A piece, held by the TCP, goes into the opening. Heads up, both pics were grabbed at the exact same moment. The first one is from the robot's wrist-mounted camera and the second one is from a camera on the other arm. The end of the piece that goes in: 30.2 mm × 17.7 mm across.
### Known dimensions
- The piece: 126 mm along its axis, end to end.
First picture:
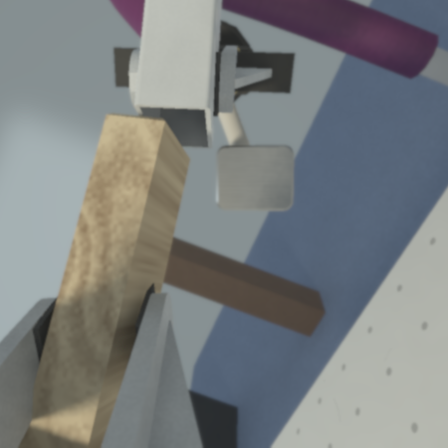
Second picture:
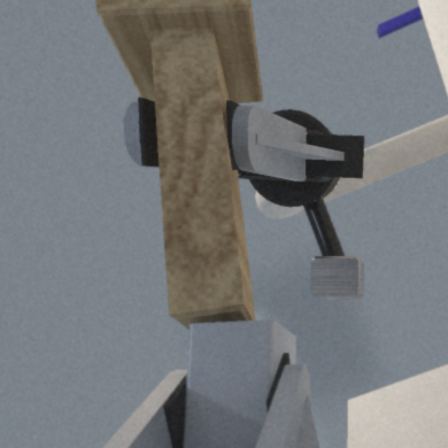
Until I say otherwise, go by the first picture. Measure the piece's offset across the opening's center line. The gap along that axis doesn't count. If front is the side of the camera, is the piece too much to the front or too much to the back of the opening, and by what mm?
Too much to the back, 3 mm.
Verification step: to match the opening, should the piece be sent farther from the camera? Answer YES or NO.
NO
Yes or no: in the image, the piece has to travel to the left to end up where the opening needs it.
No
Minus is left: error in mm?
-7 mm
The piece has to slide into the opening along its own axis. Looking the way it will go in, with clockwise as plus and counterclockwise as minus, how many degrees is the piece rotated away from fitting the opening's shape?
-9°
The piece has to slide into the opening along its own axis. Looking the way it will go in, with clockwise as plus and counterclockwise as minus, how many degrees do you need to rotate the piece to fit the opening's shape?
+9°
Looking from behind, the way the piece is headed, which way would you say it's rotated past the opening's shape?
Counterclockwise.
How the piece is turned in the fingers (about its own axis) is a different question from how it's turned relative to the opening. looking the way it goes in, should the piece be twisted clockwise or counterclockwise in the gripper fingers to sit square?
clockwise
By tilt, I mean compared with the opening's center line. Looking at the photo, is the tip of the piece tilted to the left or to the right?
To the right.
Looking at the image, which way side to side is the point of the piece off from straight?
Right
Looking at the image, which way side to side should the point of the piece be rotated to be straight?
Left
